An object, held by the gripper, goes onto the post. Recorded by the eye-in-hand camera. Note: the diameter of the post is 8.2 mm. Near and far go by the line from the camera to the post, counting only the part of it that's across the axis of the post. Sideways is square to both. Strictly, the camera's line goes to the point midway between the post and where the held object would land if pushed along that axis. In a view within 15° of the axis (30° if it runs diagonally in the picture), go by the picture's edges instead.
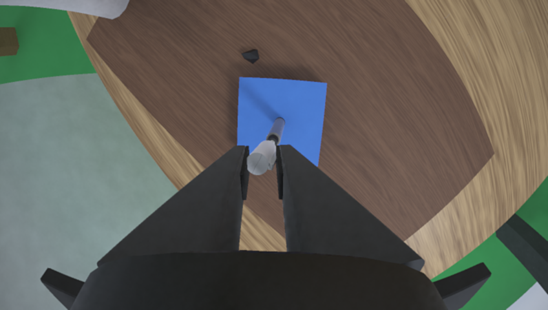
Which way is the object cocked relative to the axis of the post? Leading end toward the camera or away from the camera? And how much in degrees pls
2° away
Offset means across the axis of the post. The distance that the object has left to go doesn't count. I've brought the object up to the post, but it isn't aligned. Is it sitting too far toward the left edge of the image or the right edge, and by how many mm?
The left edge, 1 mm
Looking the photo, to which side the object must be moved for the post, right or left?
Right
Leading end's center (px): (267, 149)
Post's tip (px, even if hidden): (270, 145)
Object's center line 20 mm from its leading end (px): (261, 157)
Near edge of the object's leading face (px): (270, 140)
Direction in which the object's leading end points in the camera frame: [0.13, -0.25, 0.96]
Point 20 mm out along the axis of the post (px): (267, 154)
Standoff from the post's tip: 11 mm
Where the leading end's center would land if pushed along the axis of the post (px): (269, 144)
